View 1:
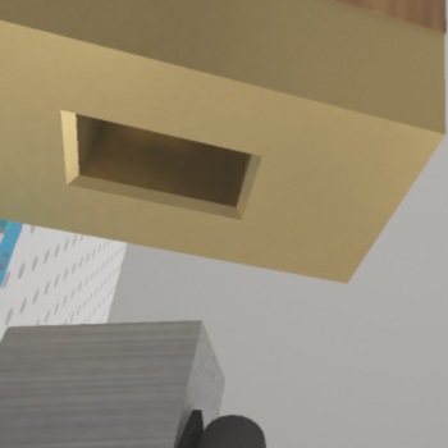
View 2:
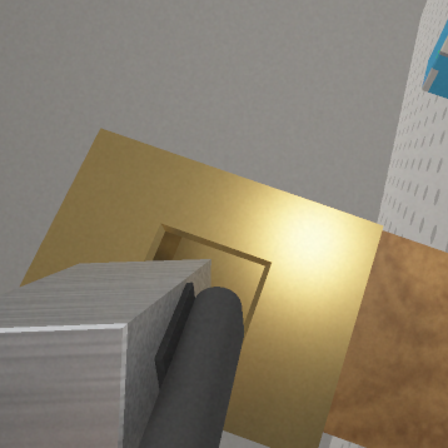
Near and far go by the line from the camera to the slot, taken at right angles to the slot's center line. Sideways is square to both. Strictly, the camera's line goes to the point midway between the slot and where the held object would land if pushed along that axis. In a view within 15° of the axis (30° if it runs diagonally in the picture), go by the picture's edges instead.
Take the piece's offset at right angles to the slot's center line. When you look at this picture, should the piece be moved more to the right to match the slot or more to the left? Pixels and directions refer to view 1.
left
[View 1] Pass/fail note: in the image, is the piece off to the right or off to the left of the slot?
Off to the right
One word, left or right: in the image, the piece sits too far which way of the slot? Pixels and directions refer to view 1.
right
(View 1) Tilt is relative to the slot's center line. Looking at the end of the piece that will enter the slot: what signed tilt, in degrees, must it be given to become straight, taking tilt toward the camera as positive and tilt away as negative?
9°
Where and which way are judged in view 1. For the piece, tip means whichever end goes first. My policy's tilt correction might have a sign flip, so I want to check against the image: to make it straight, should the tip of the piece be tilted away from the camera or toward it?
The tip should be tilted toward the camera.
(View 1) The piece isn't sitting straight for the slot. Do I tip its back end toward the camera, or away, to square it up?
Away
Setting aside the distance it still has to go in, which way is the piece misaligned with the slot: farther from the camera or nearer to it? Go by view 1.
Nearer
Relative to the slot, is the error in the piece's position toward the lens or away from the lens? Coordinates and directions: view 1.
Toward the lens
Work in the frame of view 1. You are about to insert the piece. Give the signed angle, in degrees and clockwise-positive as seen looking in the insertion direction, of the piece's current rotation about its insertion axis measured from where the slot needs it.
-20°
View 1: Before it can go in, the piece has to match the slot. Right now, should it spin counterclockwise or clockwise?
clockwise
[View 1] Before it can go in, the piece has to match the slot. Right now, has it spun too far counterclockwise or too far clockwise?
counterclockwise
